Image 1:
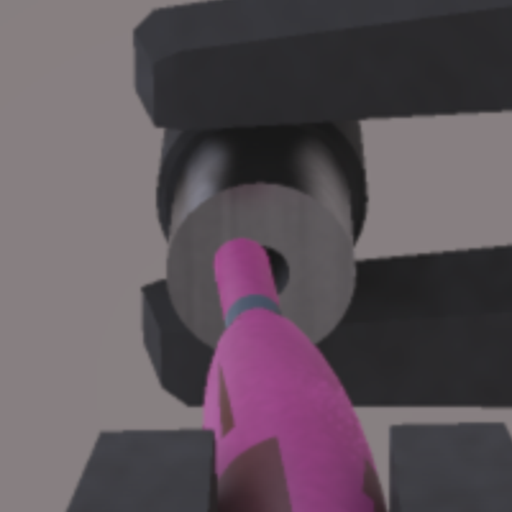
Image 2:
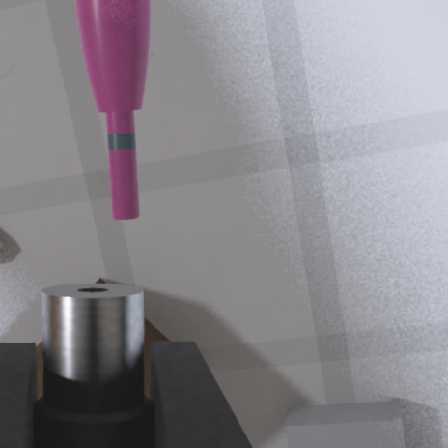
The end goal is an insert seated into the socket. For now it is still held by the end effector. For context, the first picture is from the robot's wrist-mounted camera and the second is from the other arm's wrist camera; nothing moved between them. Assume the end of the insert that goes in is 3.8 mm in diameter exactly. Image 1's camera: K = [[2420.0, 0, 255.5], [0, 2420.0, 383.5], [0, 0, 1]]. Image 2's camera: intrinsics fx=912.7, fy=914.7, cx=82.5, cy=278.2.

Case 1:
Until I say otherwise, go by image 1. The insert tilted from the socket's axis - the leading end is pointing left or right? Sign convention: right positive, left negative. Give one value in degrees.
-6
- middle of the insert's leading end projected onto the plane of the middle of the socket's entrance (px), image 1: [242, 214]
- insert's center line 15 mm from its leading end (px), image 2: [119, 107]

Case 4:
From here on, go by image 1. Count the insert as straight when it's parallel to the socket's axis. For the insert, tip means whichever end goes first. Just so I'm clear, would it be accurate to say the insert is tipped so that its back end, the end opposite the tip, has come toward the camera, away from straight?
No

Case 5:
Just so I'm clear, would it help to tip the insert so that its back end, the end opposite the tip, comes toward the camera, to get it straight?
Yes
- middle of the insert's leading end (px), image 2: [126, 217]
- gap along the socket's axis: 9.9 mm
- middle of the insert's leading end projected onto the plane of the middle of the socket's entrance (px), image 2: [126, 288]

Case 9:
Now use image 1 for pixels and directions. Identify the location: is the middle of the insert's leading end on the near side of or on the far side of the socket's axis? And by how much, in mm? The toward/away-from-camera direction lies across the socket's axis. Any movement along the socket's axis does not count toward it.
4.7 mm to the near side
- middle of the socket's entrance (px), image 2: [92, 290]
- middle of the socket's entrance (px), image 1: [260, 273]
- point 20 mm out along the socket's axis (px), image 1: [258, 380]
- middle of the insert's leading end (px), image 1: [240, 262]
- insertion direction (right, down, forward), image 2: [0.01, 0.99, 0.13]
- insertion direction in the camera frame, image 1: [0.01, -0.41, 0.91]

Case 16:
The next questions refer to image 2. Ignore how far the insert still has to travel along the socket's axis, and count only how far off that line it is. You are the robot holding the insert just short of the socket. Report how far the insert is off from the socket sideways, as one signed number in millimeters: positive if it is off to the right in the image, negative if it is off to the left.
+4.7 mm

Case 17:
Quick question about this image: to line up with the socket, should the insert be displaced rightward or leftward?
It should be displaced leftward.
